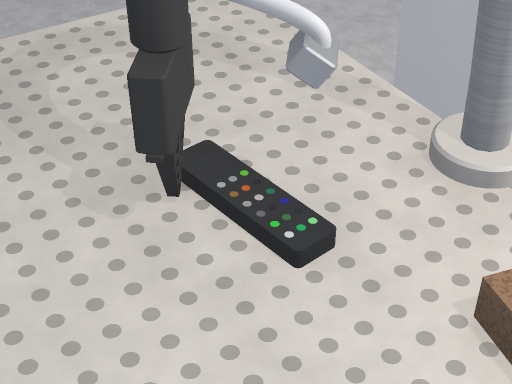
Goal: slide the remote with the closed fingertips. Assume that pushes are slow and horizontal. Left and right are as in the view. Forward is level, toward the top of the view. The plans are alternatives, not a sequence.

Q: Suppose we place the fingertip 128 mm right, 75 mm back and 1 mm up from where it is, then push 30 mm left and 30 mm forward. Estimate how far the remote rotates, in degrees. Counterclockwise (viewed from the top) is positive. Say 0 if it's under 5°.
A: 0

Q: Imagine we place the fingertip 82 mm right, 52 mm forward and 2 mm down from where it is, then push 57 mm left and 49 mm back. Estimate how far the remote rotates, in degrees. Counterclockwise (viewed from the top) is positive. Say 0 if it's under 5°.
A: 32

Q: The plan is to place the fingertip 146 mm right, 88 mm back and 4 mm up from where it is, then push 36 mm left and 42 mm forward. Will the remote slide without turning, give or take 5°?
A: Yes.

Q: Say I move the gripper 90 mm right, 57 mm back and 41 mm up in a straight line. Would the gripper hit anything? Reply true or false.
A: false

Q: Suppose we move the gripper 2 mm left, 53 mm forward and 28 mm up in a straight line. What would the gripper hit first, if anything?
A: Nothing

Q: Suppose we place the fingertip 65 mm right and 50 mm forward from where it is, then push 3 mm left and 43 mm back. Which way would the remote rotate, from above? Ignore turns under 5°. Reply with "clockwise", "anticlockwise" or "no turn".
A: anticlockwise

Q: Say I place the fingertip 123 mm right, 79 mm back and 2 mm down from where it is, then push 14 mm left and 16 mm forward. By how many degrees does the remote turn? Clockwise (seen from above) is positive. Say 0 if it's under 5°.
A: 0

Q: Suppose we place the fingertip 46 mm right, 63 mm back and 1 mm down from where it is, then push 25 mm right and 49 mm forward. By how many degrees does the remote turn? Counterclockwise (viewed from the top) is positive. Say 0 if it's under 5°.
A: 19

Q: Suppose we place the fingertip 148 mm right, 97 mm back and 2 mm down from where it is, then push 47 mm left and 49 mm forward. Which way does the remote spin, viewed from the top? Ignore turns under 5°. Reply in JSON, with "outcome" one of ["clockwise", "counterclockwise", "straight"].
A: {"outcome": "straight"}
